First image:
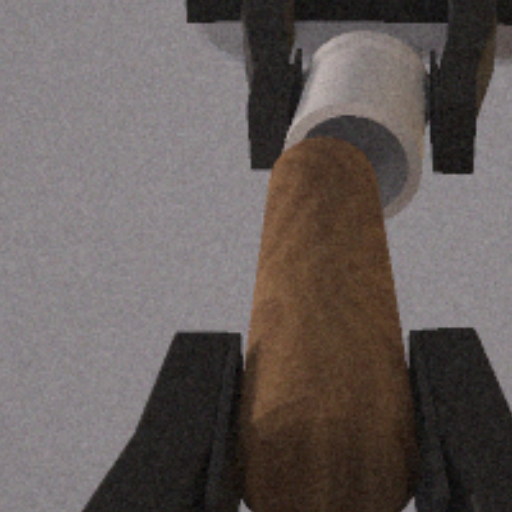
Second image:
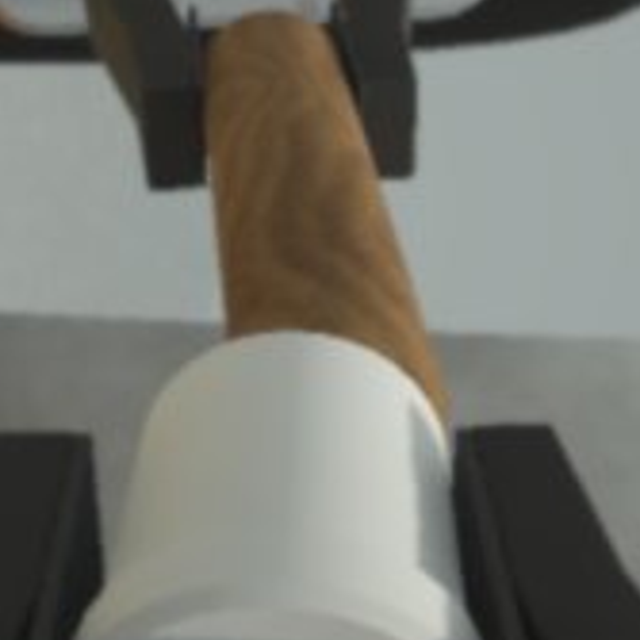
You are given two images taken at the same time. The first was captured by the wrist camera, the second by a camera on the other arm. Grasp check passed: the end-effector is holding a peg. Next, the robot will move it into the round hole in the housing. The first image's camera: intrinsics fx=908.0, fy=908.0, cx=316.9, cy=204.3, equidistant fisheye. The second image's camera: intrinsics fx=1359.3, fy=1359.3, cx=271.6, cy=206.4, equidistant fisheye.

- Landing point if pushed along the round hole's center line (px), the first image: (327, 167)
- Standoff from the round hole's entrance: 9.2 mm
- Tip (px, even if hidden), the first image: (323, 185)
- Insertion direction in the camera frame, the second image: [-0.05, 0.37, -0.93]
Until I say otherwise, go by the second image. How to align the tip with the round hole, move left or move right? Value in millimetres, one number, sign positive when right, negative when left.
-5.8
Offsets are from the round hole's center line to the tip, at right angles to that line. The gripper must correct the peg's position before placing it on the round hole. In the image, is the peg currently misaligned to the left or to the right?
To the right
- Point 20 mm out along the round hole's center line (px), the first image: (343, 209)
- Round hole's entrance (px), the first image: (351, 166)
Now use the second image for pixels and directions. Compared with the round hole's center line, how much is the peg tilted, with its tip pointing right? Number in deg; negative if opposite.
7.6
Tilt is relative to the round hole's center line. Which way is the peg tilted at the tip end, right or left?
Right
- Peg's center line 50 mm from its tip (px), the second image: (300, 219)
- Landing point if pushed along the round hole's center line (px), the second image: (344, 470)
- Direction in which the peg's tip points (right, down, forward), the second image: [0.09, 0.49, -0.87]
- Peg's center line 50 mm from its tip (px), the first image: (324, 286)
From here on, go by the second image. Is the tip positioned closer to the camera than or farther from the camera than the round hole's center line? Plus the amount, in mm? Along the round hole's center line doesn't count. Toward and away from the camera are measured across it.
Farther, 0.2 mm
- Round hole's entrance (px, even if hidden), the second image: (292, 467)
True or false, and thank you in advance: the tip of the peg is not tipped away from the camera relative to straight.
False
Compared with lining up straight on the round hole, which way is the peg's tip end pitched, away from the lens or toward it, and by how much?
Away from the lens, 7.6°
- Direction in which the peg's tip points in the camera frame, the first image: [0.00, -0.39, 0.92]
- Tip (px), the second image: (344, 428)
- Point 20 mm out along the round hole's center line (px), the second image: (297, 381)
